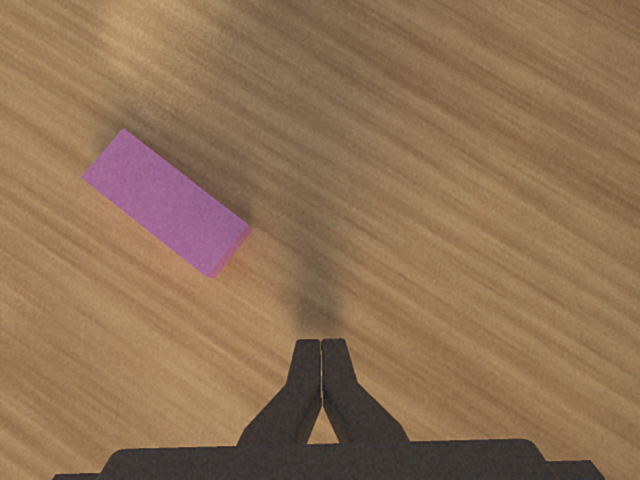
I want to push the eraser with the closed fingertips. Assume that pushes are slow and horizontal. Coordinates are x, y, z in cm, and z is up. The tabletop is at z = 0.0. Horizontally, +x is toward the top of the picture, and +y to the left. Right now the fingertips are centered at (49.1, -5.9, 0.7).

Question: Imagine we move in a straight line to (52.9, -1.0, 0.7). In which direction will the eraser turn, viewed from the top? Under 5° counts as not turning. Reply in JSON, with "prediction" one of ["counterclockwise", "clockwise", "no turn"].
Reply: {"prediction": "clockwise"}

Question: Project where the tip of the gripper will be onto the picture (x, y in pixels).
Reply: (182, 241)

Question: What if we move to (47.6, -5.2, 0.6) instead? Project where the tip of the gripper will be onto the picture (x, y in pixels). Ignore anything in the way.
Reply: (301, 393)
